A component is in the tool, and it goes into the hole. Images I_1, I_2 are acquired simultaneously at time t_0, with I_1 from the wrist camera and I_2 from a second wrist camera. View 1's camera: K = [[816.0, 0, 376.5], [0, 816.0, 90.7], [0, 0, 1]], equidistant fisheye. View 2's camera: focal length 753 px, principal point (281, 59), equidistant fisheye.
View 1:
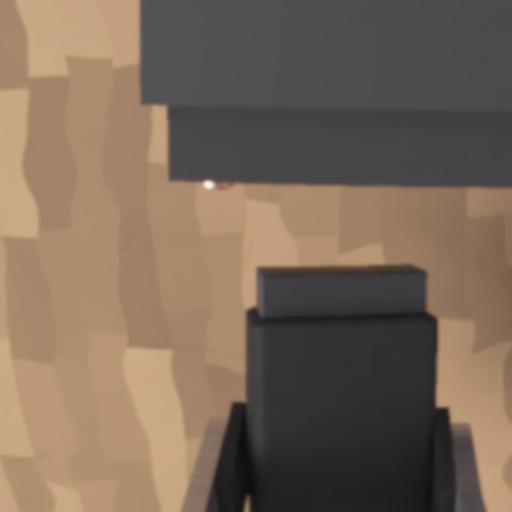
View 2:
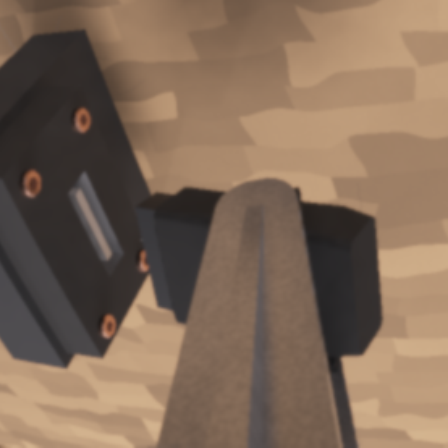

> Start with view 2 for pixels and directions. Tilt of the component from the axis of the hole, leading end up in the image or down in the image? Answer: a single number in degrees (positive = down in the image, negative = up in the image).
-6.4
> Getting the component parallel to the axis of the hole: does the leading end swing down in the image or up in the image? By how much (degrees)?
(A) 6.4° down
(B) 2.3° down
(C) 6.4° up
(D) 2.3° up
A
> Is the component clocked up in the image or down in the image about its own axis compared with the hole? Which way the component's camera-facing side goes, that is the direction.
up
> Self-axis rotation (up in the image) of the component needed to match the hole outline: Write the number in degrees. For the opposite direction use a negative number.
-14.8
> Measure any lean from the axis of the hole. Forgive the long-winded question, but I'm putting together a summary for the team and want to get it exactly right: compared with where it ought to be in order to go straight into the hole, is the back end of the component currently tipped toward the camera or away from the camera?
Toward
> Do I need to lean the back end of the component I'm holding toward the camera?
No.
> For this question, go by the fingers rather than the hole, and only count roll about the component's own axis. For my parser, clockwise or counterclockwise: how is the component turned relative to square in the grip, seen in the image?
clockwise
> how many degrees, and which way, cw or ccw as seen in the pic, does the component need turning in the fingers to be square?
14.7° ccw
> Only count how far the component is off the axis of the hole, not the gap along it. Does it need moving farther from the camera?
Yes.
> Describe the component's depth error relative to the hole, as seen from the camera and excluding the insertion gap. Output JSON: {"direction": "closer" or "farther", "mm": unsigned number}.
{"direction": "closer", "mm": 1}
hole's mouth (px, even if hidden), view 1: (361, 160)
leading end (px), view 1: (340, 269)
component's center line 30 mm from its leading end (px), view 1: (339, 457)
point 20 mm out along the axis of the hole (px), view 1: (360, 287)
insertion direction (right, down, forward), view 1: [0.02, -1.00, -0.10]
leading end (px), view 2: (155, 250)
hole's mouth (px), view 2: (97, 225)
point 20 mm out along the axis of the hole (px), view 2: (175, 229)
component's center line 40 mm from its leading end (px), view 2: (328, 281)
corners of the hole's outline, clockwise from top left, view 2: (84, 171), (123, 253), (109, 277), (68, 194)
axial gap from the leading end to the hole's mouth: 16 mm
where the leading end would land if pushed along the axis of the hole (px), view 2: (94, 246)
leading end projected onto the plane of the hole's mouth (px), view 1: (341, 164)
